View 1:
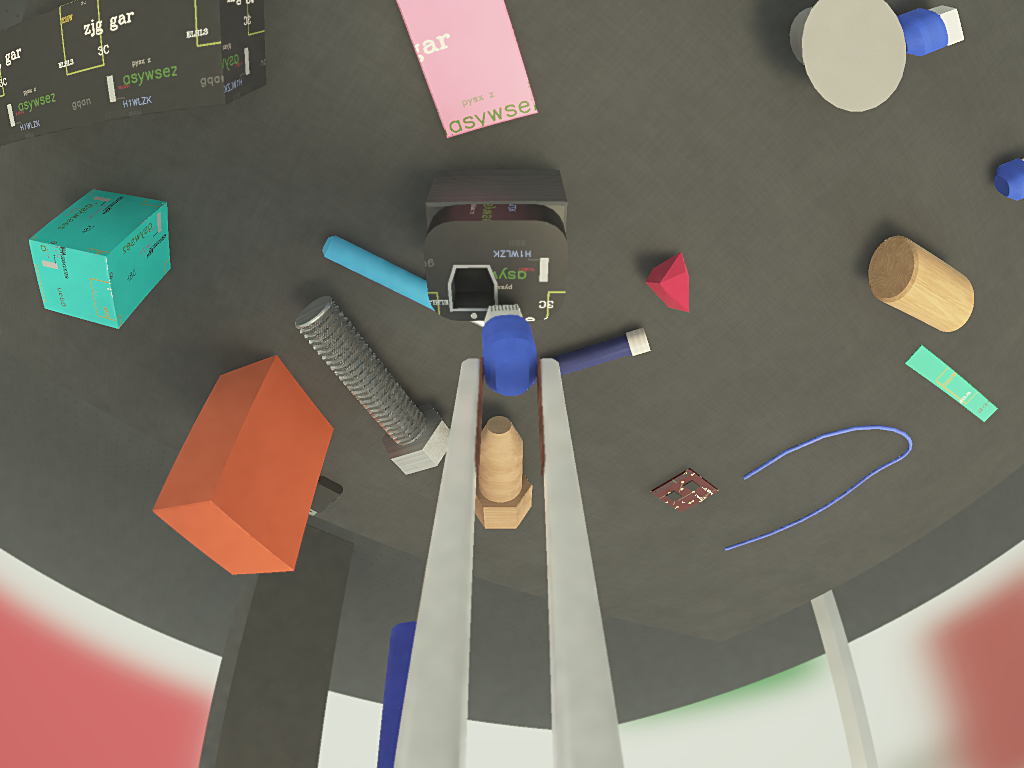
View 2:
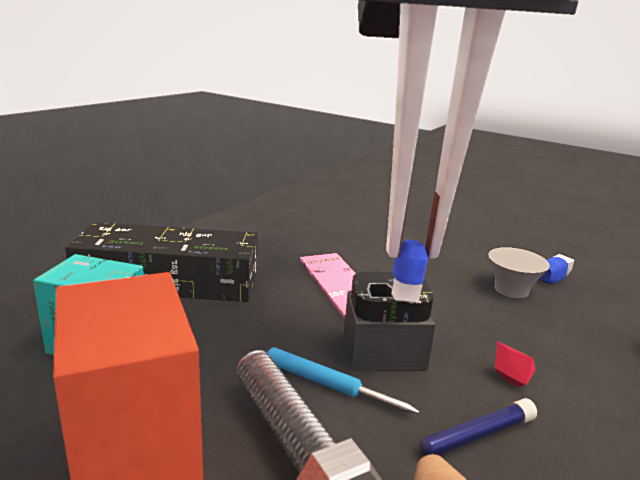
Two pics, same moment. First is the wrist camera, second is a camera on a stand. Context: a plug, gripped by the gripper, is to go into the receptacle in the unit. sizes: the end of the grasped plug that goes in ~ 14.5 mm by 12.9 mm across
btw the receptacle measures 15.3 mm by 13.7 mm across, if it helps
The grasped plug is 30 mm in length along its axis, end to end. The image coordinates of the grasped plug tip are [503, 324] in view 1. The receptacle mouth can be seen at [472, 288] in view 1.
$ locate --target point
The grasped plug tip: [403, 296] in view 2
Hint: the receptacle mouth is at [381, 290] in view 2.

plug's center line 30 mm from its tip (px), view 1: [512, 378]
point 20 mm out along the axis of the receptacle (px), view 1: [468, 325]
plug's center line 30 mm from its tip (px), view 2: [414, 243]
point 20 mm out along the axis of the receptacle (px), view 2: [385, 258]
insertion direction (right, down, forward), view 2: [-0.06, 0.92, 0.40]
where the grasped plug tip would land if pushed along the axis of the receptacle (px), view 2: [402, 301]
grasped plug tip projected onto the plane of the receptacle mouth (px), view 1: [504, 318]
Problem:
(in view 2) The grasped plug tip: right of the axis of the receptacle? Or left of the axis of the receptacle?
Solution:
right
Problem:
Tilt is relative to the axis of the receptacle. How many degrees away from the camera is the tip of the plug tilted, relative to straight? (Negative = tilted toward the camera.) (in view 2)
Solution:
-7.8°
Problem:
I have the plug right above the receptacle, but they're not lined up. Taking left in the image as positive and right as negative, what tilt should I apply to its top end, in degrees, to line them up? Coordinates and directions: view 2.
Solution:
3.3°
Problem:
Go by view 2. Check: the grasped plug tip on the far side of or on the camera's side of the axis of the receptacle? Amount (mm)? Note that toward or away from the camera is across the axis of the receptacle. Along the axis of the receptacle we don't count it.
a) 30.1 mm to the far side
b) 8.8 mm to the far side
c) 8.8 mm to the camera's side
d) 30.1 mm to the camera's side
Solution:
c
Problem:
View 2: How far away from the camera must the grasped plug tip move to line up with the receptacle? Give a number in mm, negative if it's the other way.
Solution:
8.8
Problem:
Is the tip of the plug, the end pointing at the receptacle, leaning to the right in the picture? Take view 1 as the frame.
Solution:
No
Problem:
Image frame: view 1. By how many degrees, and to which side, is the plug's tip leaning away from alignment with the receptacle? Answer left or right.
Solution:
4.7 degrees, left
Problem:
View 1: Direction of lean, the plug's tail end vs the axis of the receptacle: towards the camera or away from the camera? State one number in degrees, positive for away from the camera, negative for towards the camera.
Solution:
-7.1
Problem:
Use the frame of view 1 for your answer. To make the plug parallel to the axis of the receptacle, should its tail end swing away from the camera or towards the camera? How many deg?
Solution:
away, 7.1°
